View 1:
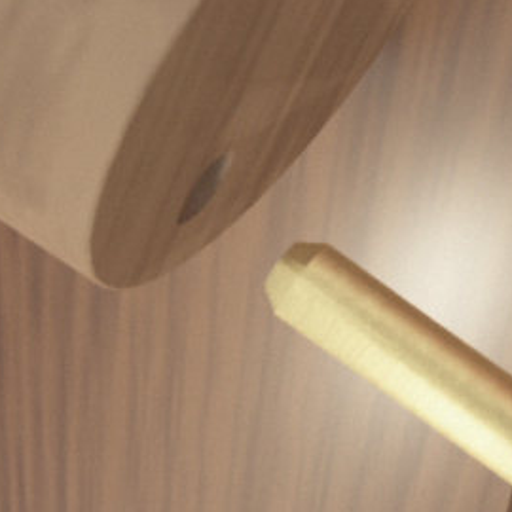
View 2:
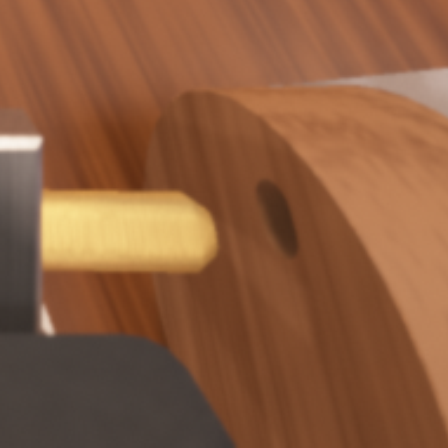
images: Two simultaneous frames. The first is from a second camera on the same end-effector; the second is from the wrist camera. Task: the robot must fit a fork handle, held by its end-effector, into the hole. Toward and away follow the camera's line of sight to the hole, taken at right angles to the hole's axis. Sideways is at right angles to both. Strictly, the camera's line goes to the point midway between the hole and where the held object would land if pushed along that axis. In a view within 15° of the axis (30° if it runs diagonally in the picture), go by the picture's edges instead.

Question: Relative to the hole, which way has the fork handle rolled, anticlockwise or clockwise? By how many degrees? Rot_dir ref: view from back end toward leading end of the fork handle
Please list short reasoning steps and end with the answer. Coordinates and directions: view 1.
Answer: Across its leading end, its midline runs from (269, 275) to (291, 251)
Matched to the hole, that would run from (269, 274) to (291, 251)
So it's rolled about 1° anticlockwise
Answer: anticlockwise, 1 degree
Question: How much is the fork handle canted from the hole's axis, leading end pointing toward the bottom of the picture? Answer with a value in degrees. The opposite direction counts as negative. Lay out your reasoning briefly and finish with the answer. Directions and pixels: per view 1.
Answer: Leading end at (280, 262)
30 mm back along its center line: (441, 378)
If it were straight, that would be at (446, 372)
The difference has a component of 7.9 px toward the bottom of the picture
At about 7.29 px/mm, that's 7.9 / 7.29 = 1.1 mm
Its back end leans asin(1.1 / 30) = 2° that way, so its leading end points toward the top of the picture
Answer: -2
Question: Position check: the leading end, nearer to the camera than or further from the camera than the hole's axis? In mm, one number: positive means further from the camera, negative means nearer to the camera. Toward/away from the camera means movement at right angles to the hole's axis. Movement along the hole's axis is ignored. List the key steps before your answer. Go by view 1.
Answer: View 1: leading end at (280, 262), hole at (206, 187)
View 2: leading end at (207, 231), hole at (275, 218)
Let g be the gap along the axis, d the offset away from view 1's camera, and s the offset downward in view 1
s ≈ 3.1 mm
In view 1 it looks 15.5 mm out along the axis: 0.97 g + 0.25 d = 15.5
In view 2 it looks 1.9 mm across the axis (down is positive): -0.82 d - 0.58 s = 1.9
Solving: g = 17.1 mm, d = -4.5 mm
Answer: -4.5
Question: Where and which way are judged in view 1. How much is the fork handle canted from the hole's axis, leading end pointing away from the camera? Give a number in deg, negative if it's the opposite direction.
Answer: -1
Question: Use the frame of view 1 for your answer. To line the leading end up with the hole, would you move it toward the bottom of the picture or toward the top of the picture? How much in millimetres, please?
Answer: up, 3.1 mm
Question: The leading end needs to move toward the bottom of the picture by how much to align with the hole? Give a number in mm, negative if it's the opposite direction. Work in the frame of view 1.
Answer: -3.1
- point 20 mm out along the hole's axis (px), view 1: (311, 256)
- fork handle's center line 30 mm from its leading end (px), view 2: (54, 229)
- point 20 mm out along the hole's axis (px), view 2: (179, 220)
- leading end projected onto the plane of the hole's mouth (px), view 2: (294, 229)
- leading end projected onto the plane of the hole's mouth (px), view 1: (185, 200)
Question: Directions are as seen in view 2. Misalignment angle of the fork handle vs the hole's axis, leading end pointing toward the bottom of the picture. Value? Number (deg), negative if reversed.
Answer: 2
